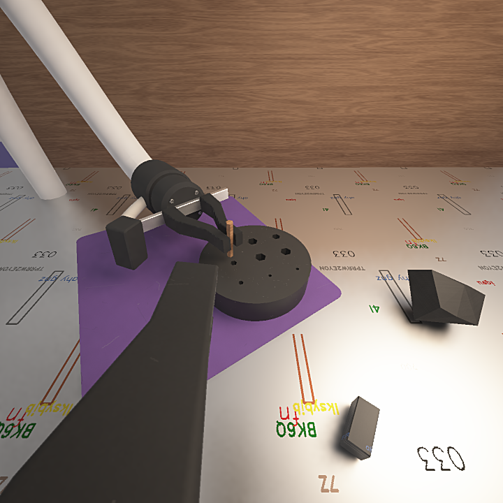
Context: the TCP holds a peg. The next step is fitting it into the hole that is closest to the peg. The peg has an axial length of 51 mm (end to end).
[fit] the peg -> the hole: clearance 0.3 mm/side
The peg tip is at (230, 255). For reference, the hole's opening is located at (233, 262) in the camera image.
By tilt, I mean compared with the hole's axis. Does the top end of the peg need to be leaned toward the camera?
No
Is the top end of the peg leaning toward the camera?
Yes
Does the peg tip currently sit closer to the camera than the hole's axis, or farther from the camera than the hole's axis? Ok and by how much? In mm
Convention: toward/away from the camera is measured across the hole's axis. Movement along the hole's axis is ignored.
5.3 mm farther
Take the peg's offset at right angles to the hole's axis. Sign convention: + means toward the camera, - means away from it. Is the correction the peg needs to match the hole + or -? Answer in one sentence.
The correction is +.
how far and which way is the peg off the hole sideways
3.2 mm left
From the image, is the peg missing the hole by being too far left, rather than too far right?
Yes
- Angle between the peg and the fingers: 98.8°
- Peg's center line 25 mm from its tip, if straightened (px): (228, 238)
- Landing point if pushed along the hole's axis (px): (230, 260)
